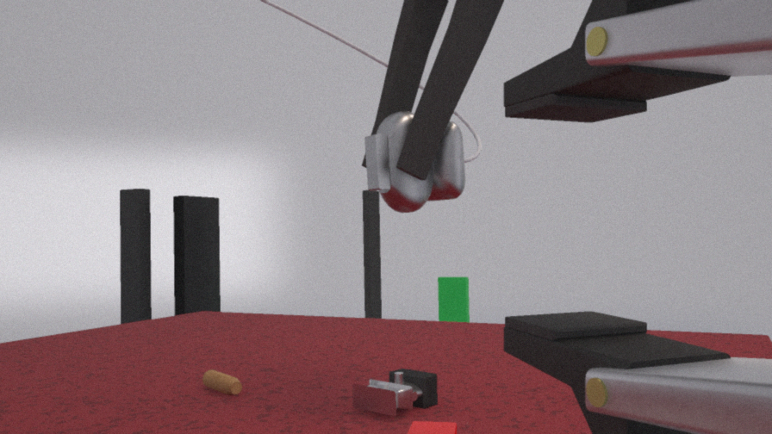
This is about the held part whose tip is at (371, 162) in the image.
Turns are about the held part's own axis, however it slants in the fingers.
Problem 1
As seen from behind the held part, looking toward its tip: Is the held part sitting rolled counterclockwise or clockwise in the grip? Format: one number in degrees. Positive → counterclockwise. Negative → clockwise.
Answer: -8
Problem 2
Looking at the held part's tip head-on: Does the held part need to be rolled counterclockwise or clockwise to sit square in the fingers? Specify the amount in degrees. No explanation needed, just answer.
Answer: 8° clockwise
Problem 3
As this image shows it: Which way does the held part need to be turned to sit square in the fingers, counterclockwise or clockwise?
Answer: clockwise
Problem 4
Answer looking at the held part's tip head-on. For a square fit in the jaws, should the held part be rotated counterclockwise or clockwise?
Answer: clockwise
